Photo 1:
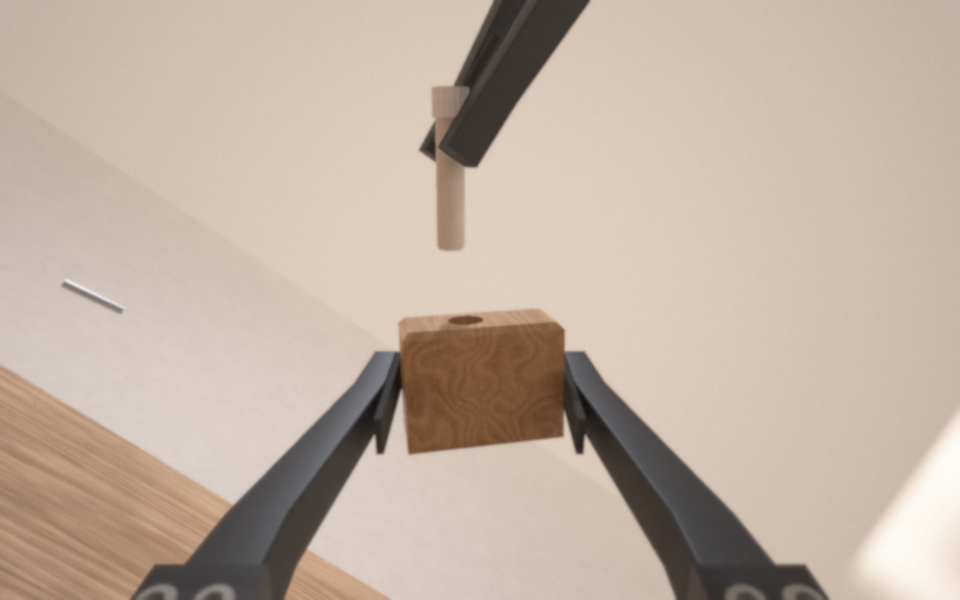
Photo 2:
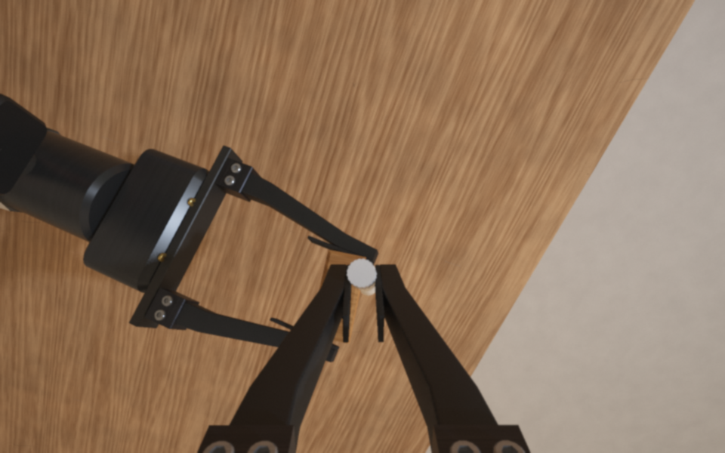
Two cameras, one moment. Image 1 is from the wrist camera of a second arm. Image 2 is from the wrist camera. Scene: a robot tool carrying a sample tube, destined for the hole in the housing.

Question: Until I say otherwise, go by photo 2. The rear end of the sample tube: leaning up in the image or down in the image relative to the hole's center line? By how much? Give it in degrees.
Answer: 0°
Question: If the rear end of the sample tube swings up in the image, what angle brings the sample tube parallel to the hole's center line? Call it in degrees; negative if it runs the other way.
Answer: 0
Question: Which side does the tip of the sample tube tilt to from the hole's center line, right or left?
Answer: right
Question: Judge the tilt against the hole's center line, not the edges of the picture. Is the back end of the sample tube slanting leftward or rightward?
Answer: It slants leftward.
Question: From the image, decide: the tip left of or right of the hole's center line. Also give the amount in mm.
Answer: 13.9 mm right
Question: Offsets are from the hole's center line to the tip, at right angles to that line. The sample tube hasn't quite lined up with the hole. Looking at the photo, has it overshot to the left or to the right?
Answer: It has overshot to the right.
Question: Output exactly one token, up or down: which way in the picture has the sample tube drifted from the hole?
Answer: down
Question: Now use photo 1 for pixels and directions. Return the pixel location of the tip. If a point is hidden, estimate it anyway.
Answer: (450, 248)
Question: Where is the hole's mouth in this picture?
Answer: (465, 320)
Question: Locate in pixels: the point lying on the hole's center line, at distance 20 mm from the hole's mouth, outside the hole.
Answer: (463, 247)
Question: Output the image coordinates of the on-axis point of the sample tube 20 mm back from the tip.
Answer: (450, 178)
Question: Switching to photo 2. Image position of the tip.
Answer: (368, 286)
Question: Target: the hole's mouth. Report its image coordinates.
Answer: (339, 288)
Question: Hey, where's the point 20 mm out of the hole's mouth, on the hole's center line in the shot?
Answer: (337, 283)
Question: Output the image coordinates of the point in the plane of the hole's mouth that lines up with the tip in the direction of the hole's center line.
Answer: (367, 290)
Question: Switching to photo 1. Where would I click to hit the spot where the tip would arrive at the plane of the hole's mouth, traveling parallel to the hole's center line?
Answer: (452, 308)
